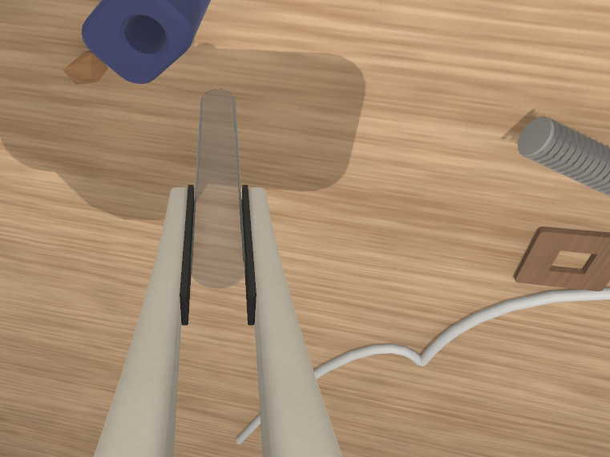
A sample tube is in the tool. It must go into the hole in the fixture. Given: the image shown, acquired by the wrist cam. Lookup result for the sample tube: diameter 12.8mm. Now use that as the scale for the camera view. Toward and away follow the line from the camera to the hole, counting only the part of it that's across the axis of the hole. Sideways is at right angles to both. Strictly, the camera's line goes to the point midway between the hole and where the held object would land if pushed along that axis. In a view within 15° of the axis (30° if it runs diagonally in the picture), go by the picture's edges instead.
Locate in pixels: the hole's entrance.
(143, 36)
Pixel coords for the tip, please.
(218, 103)
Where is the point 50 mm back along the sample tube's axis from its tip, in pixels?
(218, 188)
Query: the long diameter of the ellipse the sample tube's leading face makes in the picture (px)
32 px
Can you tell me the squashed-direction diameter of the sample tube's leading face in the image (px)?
28 px
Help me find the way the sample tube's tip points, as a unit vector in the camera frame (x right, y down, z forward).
[0.00, -0.57, 0.82]
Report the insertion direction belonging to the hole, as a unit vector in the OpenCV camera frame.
[0.19, -0.67, 0.72]
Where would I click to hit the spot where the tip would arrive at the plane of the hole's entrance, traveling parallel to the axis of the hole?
(220, 94)
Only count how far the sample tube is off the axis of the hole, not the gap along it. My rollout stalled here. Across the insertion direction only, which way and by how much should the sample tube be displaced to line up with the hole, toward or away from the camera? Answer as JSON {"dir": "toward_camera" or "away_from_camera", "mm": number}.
{"dir": "toward_camera", "mm": 8.7}
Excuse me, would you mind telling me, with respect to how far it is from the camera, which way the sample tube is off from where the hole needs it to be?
Too far from the camera
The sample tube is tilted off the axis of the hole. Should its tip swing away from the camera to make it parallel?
no
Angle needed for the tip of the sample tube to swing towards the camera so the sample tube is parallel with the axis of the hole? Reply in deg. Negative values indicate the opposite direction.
12
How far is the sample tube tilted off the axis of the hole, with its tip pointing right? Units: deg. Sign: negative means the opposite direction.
-7
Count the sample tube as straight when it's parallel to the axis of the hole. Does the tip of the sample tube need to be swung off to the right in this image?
Yes.
